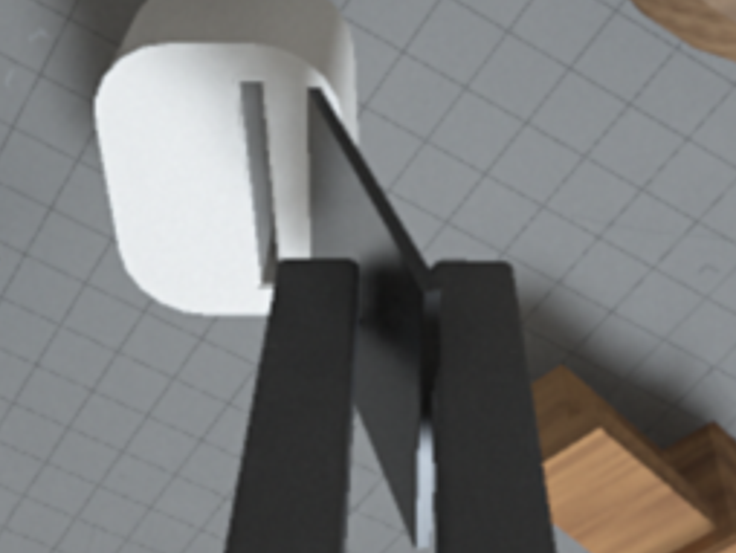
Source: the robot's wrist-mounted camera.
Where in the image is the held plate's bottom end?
(315, 196)
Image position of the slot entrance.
(260, 190)
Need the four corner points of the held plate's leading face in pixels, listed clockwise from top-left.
(306, 87), (320, 85), (324, 296), (310, 298)
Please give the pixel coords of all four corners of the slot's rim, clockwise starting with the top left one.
(238, 83), (261, 83), (280, 285), (259, 285)
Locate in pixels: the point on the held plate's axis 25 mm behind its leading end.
(359, 287)
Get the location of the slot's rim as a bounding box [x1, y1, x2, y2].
[238, 83, 280, 285]
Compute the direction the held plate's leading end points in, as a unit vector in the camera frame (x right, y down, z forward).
[-0.27, -0.45, 0.85]
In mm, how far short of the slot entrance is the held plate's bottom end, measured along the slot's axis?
4.1 mm
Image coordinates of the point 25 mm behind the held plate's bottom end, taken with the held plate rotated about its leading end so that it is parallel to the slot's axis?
(296, 306)
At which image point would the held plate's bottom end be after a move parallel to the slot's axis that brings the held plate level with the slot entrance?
(318, 181)
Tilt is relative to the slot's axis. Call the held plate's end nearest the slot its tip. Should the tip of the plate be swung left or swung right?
It should be swung right.
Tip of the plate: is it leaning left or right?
Left.
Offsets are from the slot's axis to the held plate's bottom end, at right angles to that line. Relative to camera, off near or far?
Near
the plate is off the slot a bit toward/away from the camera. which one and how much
toward, 3.6 mm
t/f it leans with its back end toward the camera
true
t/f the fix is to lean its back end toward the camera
false
